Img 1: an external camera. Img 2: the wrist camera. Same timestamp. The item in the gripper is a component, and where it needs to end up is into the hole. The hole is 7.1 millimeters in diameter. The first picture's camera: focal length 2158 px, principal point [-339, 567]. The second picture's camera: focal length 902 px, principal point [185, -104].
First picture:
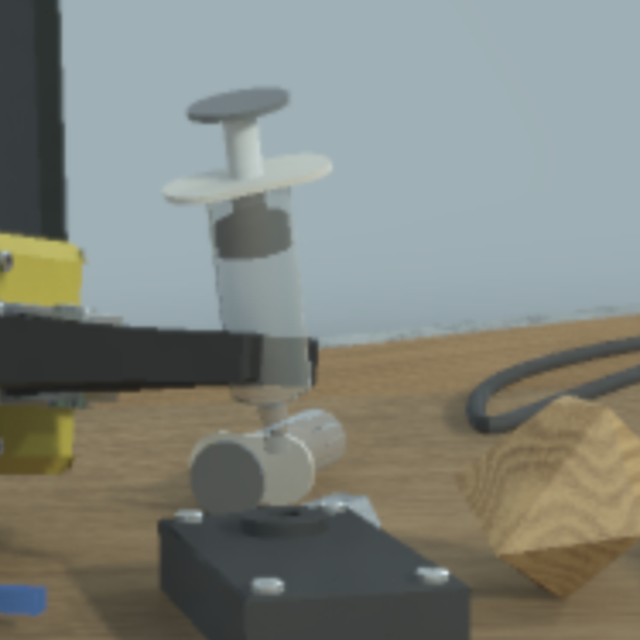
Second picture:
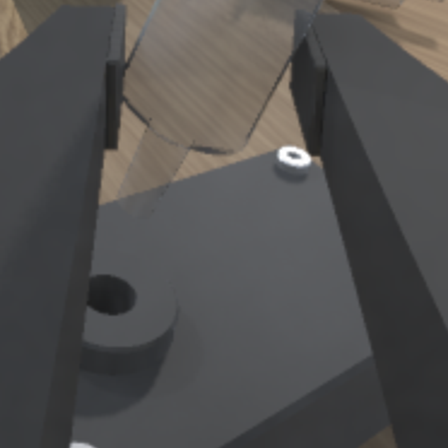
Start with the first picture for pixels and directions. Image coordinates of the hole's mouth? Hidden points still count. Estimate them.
[283, 513]
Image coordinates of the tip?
[277, 450]
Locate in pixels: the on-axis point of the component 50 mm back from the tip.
[251, 220]
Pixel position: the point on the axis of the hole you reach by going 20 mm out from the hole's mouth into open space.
[282, 419]
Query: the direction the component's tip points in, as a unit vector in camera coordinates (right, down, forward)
[0.21, 0.90, 0.37]
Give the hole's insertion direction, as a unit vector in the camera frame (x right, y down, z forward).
[0.07, 0.97, 0.22]
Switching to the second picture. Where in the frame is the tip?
[134, 204]
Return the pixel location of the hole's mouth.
[108, 294]
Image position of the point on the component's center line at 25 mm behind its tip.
[225, 25]
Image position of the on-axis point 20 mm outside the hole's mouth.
[140, 152]
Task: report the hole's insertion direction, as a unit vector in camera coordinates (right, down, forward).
[-0.21, 0.94, 0.25]
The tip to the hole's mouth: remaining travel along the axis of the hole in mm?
13.6 mm
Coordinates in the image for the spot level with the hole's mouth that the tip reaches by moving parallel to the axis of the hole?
[112, 300]
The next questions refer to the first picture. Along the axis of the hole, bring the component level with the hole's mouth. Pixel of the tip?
[278, 513]
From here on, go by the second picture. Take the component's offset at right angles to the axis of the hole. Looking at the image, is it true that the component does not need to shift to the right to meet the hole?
Yes
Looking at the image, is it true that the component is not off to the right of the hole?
No
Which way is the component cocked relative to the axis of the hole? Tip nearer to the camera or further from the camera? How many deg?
nearer, 1 degree
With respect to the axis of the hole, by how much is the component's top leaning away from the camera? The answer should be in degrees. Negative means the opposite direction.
+1
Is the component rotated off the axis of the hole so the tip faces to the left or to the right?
left
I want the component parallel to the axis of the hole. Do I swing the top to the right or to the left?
left
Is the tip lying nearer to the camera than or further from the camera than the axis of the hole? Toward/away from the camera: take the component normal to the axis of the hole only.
nearer
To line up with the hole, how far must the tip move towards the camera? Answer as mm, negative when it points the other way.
-0.9
